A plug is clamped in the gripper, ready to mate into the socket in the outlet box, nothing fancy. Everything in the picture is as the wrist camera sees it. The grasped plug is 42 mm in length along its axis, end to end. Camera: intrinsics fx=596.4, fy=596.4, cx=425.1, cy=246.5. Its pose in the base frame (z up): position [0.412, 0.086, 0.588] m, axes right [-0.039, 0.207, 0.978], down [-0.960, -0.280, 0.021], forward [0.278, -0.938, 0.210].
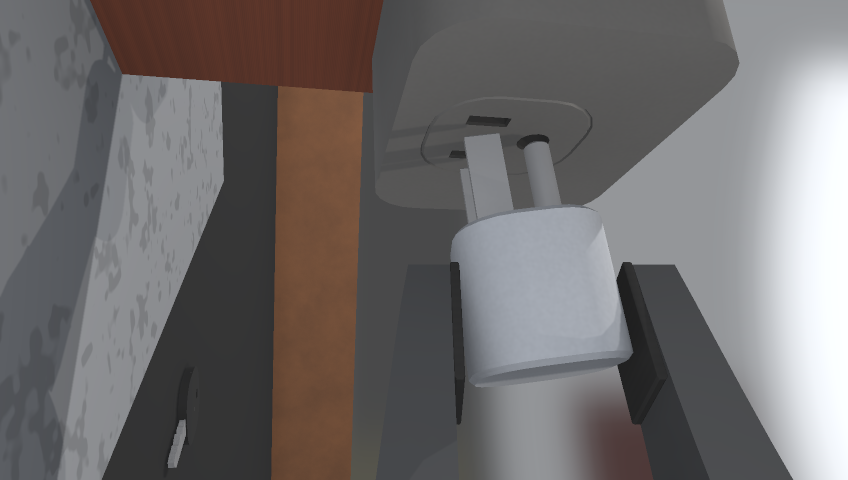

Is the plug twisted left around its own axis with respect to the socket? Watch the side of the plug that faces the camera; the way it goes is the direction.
yes
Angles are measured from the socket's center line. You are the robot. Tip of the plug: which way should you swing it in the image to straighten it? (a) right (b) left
a
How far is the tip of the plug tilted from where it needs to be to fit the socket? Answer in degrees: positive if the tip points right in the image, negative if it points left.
-4°
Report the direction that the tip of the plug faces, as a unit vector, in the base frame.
[1.00, -0.06, -0.08]
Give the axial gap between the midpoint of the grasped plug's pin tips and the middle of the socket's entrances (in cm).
0.23 cm
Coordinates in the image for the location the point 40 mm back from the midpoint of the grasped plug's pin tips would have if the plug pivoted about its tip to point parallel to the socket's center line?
(527, 362)
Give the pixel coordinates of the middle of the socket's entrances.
(504, 140)
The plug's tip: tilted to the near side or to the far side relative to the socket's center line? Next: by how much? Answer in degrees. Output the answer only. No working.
near side, 1°
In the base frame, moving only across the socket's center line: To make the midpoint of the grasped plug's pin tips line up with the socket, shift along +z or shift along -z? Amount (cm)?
+z, 0.03 cm
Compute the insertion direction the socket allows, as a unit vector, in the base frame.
[1.00, -0.06, 0.00]
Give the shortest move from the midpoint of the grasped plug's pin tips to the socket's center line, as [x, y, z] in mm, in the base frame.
[0.0, -0.8, 0.3]
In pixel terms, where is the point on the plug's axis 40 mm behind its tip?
(545, 361)
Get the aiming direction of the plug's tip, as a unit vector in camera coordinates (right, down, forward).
[-0.13, -0.94, 0.32]
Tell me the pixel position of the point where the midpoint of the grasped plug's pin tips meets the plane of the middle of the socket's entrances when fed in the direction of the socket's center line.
(503, 138)
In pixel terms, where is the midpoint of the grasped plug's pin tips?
(504, 149)
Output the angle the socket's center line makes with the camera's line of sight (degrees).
61°
